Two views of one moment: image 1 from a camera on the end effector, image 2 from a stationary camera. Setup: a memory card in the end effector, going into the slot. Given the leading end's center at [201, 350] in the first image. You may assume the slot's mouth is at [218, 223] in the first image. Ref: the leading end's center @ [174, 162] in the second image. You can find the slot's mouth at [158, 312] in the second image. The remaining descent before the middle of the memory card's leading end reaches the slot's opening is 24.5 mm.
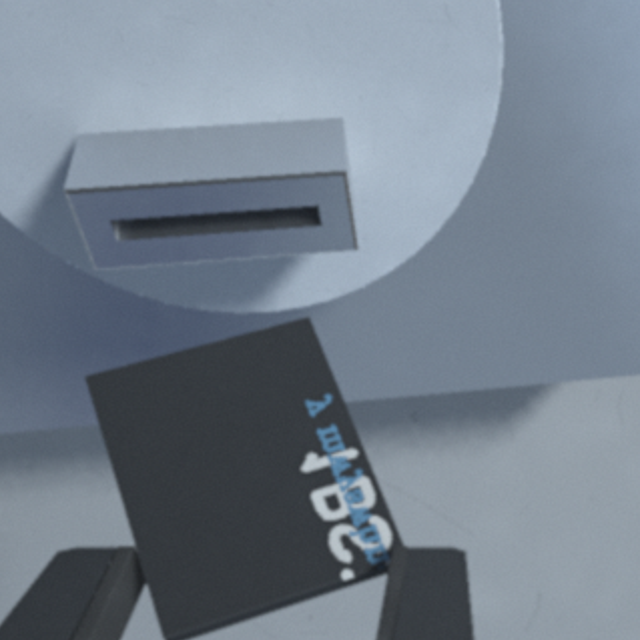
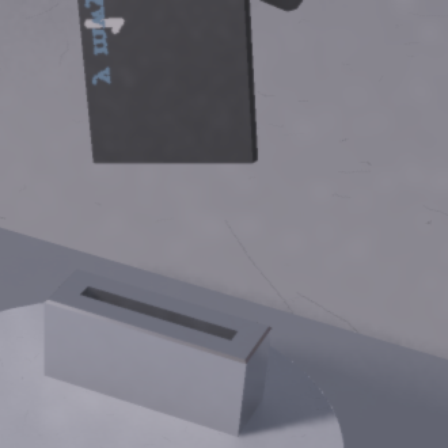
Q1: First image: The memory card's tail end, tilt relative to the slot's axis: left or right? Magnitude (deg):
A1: 18° right
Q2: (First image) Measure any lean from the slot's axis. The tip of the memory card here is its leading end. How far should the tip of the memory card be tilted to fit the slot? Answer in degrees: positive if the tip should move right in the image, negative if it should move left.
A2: +18°
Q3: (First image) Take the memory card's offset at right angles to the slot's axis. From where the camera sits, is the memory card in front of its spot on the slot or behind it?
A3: behind
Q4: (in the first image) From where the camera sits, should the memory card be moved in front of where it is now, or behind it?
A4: in front
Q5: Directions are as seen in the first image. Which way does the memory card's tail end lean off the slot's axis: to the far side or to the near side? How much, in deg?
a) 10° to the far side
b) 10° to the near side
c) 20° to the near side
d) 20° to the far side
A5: a
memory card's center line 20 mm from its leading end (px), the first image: [255, 501]
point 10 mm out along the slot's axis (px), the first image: [214, 269]
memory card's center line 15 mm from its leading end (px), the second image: [165, 48]
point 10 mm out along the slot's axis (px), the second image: [162, 254]
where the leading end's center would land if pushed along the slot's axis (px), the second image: [164, 312]
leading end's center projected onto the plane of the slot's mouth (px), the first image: [212, 227]
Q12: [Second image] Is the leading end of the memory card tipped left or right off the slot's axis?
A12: right
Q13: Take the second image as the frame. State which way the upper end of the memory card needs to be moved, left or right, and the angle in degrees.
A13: Right, 8 degrees
